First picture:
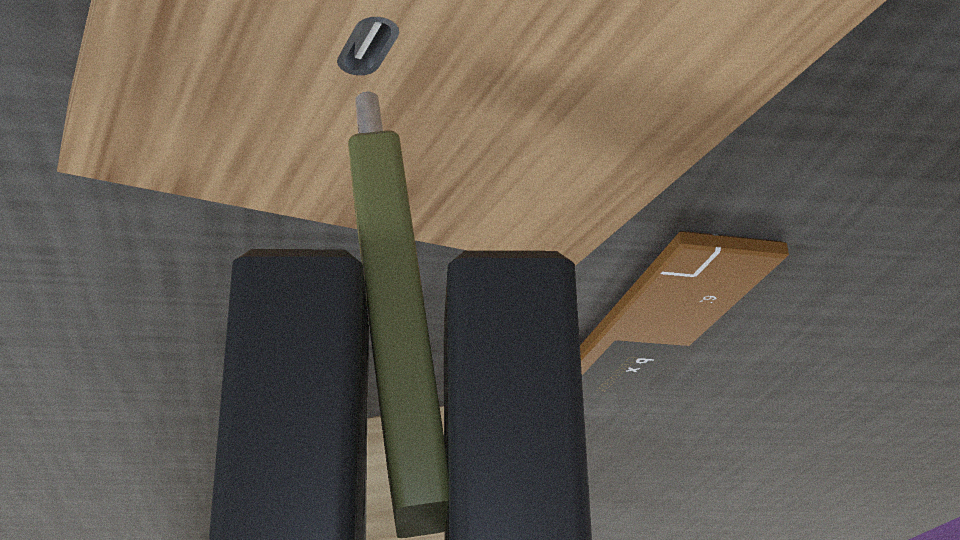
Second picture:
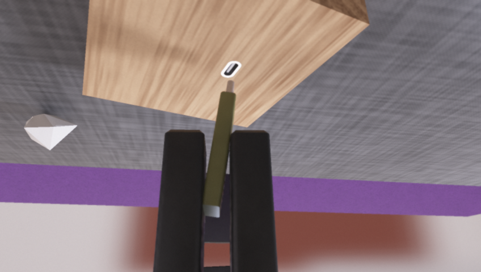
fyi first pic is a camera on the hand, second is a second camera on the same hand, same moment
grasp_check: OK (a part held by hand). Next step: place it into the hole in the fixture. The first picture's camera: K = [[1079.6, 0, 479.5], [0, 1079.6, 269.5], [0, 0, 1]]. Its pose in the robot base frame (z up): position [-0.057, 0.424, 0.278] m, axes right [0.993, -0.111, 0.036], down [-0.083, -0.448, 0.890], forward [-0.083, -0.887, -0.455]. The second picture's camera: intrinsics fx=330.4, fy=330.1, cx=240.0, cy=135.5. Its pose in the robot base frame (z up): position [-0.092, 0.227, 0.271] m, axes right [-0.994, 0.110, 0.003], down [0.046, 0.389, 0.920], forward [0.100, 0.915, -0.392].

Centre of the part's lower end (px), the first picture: [367, 111]
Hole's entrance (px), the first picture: [367, 46]
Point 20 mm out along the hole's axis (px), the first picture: [365, 200]
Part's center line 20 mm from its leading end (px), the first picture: [389, 276]
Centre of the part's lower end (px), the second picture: [230, 86]
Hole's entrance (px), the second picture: [230, 69]
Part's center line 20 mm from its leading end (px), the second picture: [222, 136]
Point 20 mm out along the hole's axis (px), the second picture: [230, 117]
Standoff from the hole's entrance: 8.0 mm
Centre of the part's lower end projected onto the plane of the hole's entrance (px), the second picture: [230, 67]
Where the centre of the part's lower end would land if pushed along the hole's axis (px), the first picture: [368, 53]

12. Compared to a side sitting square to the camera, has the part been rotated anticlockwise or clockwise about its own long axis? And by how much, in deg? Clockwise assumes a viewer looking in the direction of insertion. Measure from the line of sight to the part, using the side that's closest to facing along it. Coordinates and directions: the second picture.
3° anticlockwise

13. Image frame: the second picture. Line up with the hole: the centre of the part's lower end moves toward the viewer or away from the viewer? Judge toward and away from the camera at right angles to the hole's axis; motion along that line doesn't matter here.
Away

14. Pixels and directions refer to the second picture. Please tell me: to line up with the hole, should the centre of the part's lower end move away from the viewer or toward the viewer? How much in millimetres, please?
1.1 mm away

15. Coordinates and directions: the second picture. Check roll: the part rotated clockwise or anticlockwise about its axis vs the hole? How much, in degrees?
22° anticlockwise

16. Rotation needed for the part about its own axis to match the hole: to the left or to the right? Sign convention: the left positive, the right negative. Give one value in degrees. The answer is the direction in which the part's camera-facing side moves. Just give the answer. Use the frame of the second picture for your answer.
-22

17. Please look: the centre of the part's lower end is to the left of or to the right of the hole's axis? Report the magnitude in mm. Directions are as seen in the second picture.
0.0 mm

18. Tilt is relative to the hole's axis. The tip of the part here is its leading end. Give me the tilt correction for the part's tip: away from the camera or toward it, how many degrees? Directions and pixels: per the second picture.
Toward the camera, 3°

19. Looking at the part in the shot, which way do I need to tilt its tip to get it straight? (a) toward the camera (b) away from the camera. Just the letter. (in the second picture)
a
